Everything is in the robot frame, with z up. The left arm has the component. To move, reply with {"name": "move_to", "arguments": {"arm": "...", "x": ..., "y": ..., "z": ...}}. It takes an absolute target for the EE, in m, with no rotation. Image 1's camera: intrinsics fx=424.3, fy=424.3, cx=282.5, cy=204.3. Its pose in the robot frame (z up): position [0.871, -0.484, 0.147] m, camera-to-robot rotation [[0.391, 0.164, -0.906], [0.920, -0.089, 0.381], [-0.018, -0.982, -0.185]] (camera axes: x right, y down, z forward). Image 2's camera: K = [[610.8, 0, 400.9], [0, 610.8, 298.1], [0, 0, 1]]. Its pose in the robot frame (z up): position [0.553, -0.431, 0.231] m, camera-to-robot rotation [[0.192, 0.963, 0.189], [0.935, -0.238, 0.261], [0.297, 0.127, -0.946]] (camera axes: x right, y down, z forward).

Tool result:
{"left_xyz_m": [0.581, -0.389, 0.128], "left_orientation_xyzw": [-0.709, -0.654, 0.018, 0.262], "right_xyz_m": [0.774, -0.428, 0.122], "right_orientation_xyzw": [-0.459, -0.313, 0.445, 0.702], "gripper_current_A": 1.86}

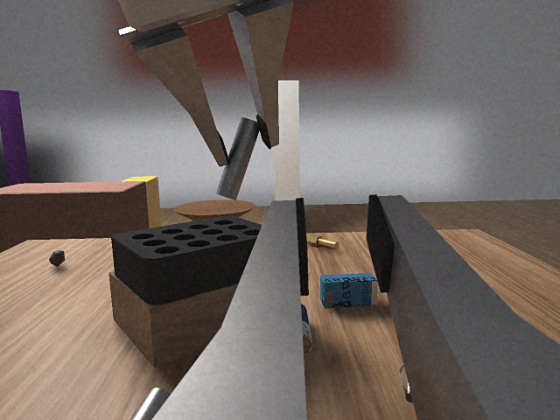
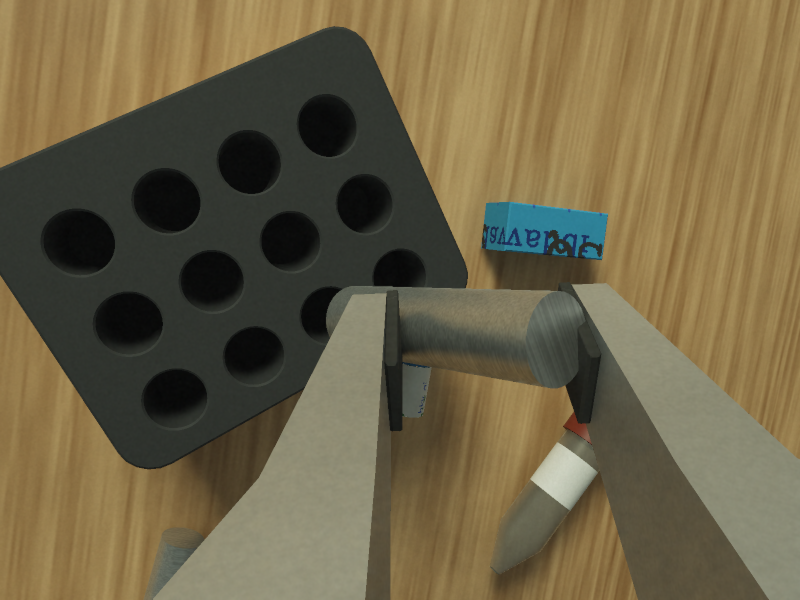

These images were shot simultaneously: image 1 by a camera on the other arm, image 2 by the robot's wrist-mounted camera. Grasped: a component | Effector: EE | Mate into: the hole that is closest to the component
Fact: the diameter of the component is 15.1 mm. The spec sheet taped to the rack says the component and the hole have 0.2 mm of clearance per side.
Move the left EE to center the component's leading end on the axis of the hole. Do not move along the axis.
{"name": "move_to", "arguments": {"arm": "left", "x": 0.585, "y": -0.390, "z": 0.128}}
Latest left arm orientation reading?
[-0.709, -0.654, 0.018, 0.262]
